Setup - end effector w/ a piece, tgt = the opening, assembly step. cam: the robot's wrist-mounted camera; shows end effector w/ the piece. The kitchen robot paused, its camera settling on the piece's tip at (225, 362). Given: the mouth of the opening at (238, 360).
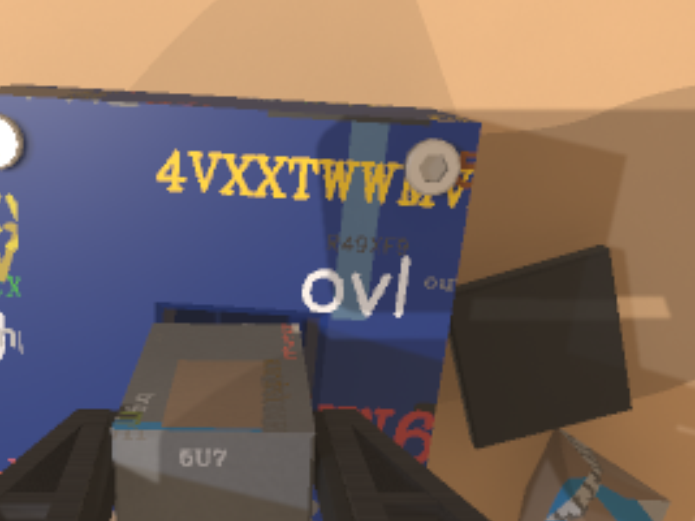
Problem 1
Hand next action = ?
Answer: Turn the piece 3° clockwise, as seen from its back end. Shift the piece 1.7 mm right. Then slide it straight in.
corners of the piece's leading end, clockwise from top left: (156, 325), (295, 327), (293, 399), (158, 397)
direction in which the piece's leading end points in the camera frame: [0.04, -0.40, 0.92]
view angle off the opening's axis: 18°
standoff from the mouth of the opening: 2.2 mm
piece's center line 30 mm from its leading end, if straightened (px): (216, 449)
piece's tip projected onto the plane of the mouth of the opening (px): (226, 358)
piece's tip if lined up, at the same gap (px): (238, 365)
